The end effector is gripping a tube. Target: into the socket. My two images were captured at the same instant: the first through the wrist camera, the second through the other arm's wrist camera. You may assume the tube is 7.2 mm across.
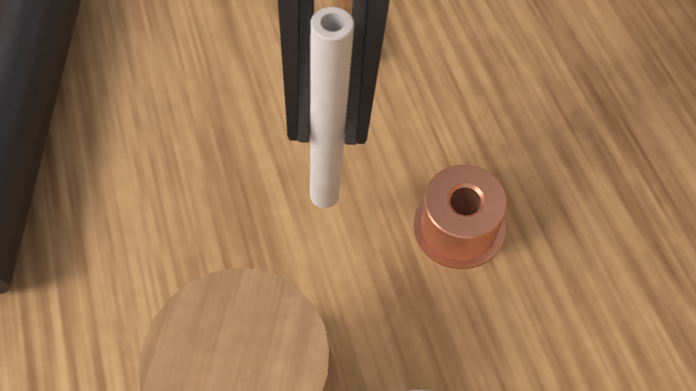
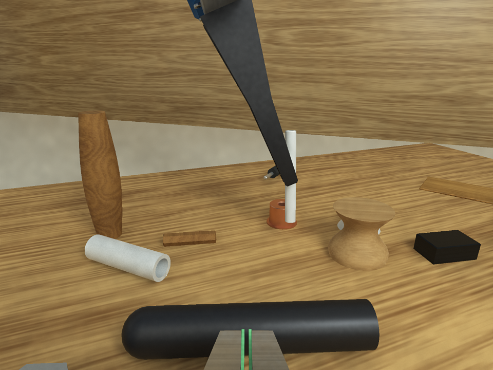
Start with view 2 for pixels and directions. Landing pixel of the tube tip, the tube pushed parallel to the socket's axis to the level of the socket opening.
x=290, y=223
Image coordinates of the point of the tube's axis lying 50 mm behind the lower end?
x=290, y=148
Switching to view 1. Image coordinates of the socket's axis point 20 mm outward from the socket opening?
x=476, y=160
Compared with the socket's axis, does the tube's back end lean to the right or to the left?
Right
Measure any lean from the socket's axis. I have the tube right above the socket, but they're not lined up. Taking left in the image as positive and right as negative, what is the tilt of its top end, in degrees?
-5.2°
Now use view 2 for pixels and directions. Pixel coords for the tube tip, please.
x=290, y=220
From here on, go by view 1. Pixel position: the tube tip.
x=324, y=195
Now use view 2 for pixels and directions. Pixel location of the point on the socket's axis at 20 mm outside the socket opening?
x=283, y=179
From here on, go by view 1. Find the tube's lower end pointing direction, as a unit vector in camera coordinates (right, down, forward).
[-0.05, 0.47, 0.88]
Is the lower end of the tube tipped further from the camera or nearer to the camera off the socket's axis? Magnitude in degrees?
Nearer, 2.1°
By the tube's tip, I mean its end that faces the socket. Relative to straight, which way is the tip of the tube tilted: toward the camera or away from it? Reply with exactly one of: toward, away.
toward
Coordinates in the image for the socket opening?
x=465, y=199
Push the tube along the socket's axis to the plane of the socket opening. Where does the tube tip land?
x=325, y=199
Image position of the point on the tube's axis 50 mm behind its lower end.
x=330, y=66
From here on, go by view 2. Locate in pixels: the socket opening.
x=282, y=203
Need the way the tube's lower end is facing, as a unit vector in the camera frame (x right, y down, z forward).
[0.03, 0.96, 0.26]
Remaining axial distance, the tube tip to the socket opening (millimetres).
2.1 mm
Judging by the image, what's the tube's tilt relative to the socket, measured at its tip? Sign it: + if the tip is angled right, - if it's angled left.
2.8°
